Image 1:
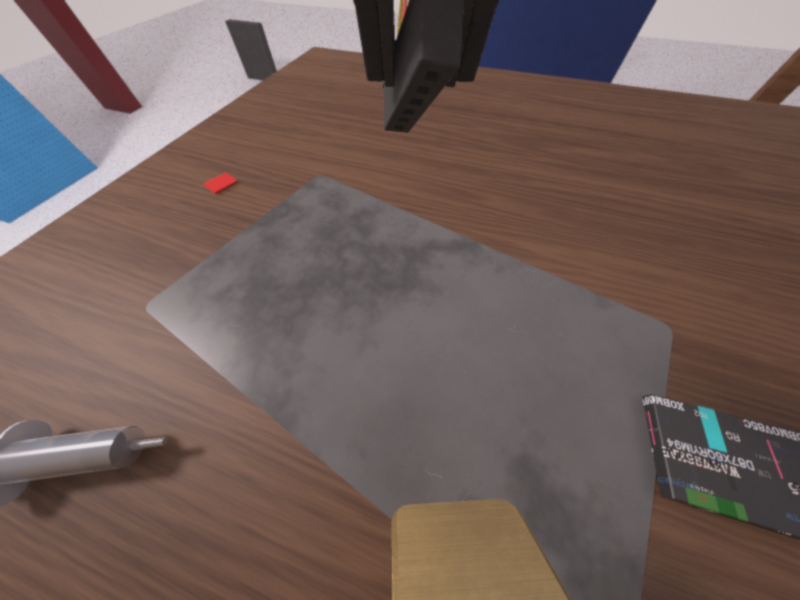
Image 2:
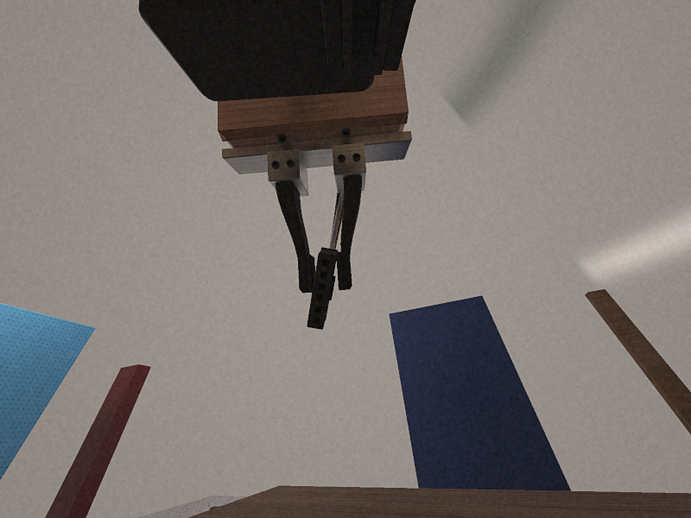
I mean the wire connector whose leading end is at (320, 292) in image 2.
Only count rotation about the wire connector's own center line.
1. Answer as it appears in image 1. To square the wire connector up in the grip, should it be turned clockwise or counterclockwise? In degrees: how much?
15 deg counterclockwise

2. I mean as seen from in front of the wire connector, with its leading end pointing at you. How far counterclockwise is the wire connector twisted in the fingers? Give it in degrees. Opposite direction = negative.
-15

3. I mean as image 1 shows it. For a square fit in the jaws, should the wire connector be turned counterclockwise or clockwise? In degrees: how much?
15 deg counterclockwise

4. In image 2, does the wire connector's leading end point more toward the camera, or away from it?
Toward
